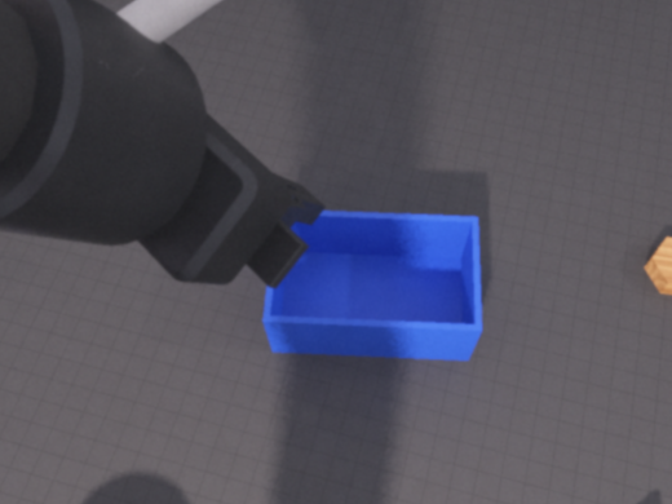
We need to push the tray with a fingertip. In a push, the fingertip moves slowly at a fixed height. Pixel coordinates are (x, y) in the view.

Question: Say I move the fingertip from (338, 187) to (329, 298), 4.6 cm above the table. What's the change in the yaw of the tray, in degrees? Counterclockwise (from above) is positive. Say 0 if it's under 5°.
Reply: 44
